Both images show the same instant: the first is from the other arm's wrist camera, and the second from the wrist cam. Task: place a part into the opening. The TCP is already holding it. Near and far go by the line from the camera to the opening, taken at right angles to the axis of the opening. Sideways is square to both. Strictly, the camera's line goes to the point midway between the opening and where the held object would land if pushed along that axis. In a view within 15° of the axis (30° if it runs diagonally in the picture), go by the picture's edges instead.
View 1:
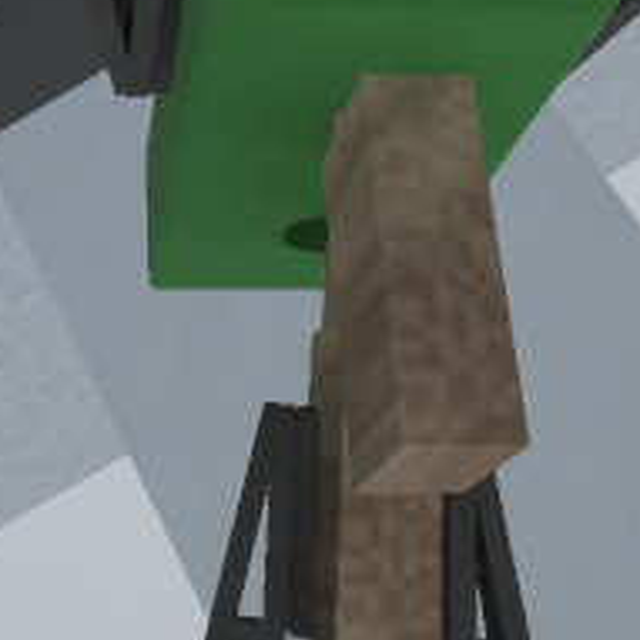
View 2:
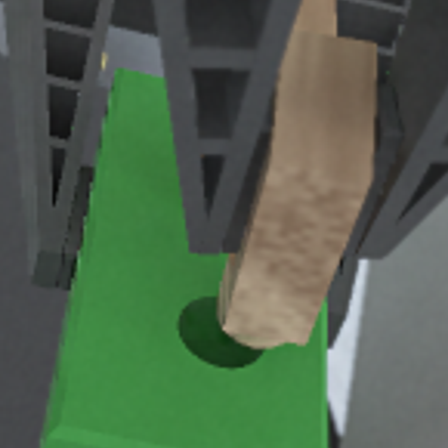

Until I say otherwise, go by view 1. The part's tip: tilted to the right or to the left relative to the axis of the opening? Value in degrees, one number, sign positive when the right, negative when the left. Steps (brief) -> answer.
Tip at x=375, y=244
30 mm back along its center line: x=366, y=590
If it were straight, that would be at x=414, y=589
The difference has a component of 48.0 px to the left
At about 12.13 px/mm, that's 48.0 / 12.13 = 4.0 mm
Its rear end leans asin(4.0 / 30) = 8° that way, so its tip points to the right
Answer: 8
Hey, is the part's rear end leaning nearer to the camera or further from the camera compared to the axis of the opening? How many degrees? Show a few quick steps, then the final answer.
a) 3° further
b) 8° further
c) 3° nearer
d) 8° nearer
If it were straight, the part would be seen about 69° from end-on
It's seen about 77° from end-on
Its rear end leans 77 - 69 = 8° further from the camera, so its tip points nearer to the camera
Answer: b
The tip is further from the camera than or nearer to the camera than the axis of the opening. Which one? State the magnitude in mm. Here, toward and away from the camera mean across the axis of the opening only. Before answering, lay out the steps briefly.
View 1: tip at x=375, y=244, opening at x=333, y=234
View 2: tip at x=258, y=312, opening at x=222, y=331
Let g be the gap along the axis, d the offset away from view 1's camera, and s the offset to the right in view 1
s ≈ 3.8 mm
In view 1 it looks 1.3 mm out along the axis: 0.93 g + 0.36 d - 0.01 s = 1.3
In view 2 it looks 3.4 mm out along the axis: 0.66 g - 0.66 d + 0.35 s = 3.4
Solving: g = 1.9 mm, d = -1.2 mm
Answer: Nearer, 1.2 mm
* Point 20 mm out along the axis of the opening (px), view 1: x=354, y=448
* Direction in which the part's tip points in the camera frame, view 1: [0.08, -0.94, 0.33]
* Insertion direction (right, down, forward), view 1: [-0.02, -0.88, 0.47]
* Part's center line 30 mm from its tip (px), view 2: x=315, y=134
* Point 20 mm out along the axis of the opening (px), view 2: x=274, y=202
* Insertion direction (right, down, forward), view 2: [-0.20, 0.68, 0.71]
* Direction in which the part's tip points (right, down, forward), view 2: [-0.08, 0.58, 0.81]
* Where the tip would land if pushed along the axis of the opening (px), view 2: x=253, y=323
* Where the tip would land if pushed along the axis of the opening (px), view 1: x=373, y=226
